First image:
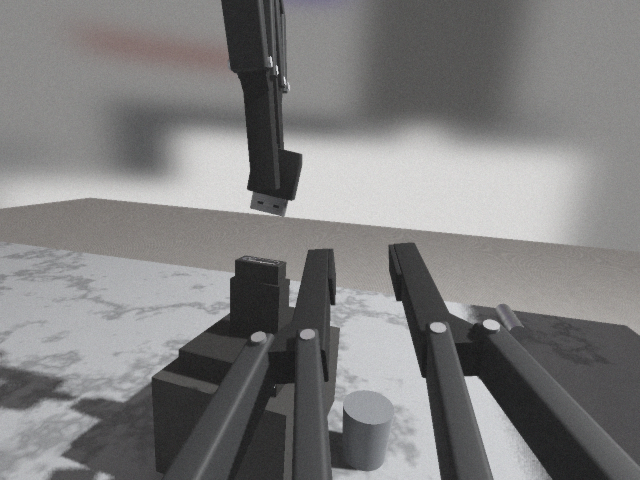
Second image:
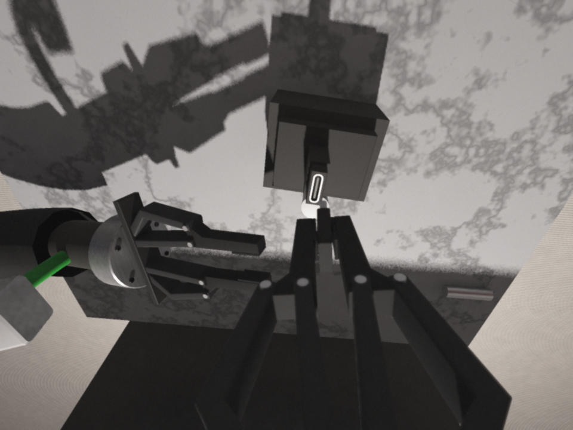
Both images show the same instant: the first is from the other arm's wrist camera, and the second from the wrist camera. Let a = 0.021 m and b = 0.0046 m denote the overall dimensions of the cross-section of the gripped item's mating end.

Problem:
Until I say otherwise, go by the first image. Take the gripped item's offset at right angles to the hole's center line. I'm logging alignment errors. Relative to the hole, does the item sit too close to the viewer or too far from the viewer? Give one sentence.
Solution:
It sits too far from the viewer.
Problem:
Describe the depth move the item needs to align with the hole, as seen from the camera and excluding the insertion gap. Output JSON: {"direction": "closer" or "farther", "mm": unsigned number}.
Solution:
{"direction": "closer", "mm": 3.9}
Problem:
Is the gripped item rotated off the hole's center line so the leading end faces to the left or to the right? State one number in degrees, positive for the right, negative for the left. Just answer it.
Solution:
-9
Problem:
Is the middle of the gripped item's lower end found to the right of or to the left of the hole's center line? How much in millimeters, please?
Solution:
Right, 3.1 mm
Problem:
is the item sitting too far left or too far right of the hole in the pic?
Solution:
too far right
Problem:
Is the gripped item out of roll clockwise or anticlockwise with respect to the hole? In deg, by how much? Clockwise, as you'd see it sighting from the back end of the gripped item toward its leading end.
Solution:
Anticlockwise, 14°
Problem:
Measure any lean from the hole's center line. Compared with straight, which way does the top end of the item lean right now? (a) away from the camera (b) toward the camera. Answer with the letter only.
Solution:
b
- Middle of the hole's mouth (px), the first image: [260, 260]
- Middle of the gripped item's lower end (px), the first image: [267, 212]
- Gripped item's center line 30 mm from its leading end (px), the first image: [277, 160]
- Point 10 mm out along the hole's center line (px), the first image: [261, 244]
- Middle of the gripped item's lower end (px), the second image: [323, 212]
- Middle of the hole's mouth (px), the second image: [316, 188]
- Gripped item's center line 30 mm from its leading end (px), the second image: [325, 248]
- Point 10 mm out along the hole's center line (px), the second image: [316, 195]
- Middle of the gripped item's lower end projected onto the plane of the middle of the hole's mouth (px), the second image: [322, 191]
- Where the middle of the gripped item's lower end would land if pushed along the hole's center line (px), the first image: [266, 258]
